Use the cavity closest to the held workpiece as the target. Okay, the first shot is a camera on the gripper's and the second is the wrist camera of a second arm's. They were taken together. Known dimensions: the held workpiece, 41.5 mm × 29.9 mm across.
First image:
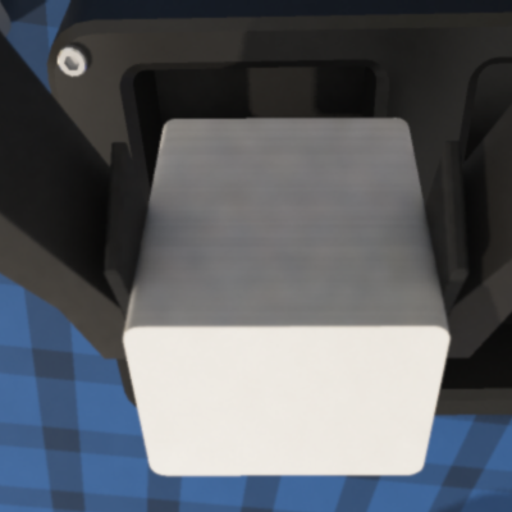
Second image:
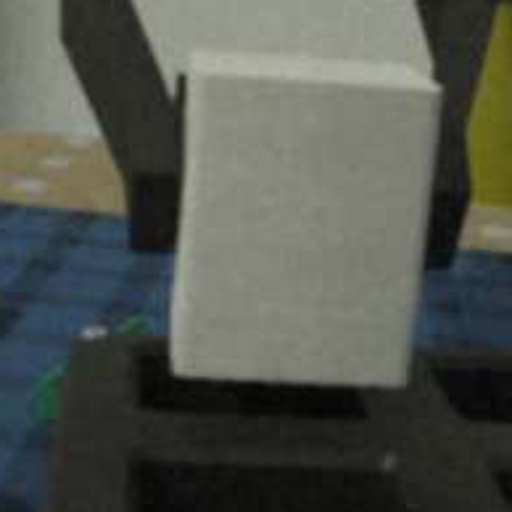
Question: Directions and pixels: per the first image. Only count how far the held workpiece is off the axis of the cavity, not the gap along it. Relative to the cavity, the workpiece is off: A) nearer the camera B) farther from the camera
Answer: B
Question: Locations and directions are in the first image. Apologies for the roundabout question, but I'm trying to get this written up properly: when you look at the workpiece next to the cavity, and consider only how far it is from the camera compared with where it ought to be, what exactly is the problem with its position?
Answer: It's too far from the camera
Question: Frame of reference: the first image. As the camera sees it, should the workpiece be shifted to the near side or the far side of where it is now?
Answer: the near side
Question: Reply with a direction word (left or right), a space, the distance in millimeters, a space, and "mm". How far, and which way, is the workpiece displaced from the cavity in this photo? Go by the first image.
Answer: right 5.4 mm
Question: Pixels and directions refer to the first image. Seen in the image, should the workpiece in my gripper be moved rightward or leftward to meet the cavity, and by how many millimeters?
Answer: Leftward, 5.4 mm
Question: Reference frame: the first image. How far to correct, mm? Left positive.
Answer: 5.4 mm
